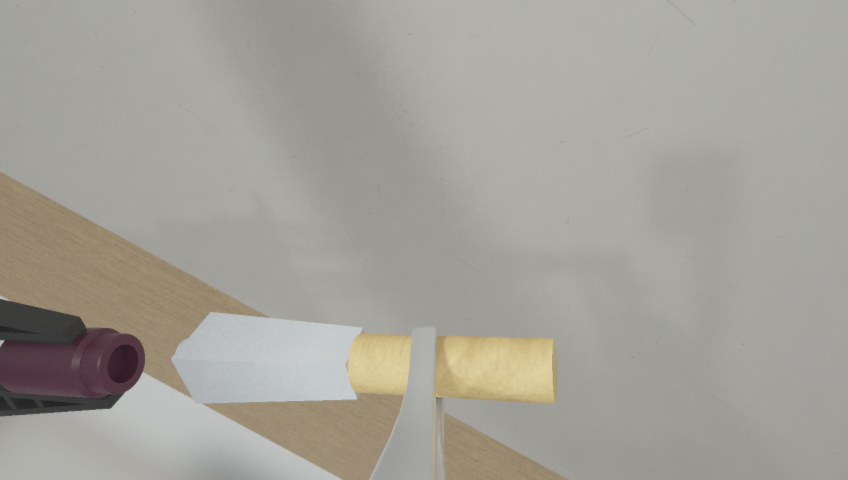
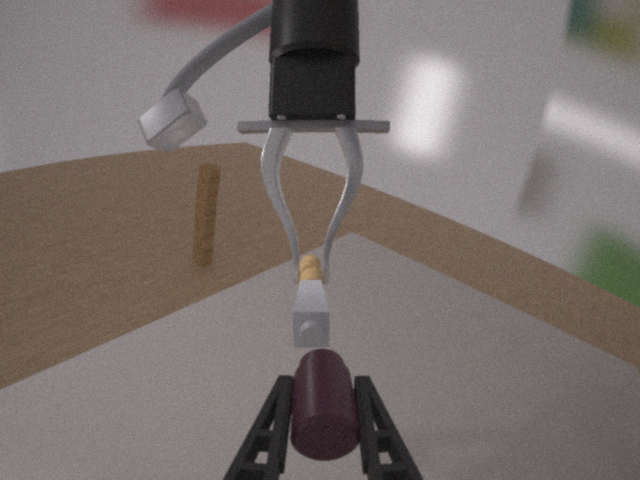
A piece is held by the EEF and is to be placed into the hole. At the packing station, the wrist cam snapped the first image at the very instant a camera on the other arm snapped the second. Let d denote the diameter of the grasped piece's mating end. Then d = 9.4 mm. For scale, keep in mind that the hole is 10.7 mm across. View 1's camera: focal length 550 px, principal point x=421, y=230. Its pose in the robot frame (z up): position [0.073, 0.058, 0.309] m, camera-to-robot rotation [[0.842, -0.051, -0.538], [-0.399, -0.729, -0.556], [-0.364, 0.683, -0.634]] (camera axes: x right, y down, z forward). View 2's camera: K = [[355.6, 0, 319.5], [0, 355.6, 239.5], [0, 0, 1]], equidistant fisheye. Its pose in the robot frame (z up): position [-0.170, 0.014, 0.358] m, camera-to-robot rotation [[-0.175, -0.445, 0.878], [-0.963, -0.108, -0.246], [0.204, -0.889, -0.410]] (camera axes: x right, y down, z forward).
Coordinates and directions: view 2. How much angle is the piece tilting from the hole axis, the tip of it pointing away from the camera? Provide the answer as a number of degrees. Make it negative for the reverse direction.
0
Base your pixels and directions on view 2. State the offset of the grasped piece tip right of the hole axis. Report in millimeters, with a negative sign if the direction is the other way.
-3.6
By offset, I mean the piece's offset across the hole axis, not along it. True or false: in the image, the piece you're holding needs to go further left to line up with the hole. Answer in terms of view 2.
False
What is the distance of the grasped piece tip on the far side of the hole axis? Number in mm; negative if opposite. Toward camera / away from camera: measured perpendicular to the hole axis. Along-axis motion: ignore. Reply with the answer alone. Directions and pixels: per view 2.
0.2
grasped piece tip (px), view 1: x=186, y=356
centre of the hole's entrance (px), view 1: x=123, y=363
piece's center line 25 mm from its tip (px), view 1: x=268, y=359
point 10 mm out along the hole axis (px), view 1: x=152, y=364
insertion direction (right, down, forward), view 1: [-0.95, 0.04, 0.30]
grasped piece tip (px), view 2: x=311, y=336
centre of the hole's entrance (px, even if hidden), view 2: x=321, y=367
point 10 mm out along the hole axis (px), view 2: x=320, y=352
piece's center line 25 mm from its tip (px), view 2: x=311, y=310
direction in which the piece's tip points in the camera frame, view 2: [0.03, 0.25, -0.97]
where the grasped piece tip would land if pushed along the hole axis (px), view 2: x=311, y=367
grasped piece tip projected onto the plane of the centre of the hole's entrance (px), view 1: x=118, y=353
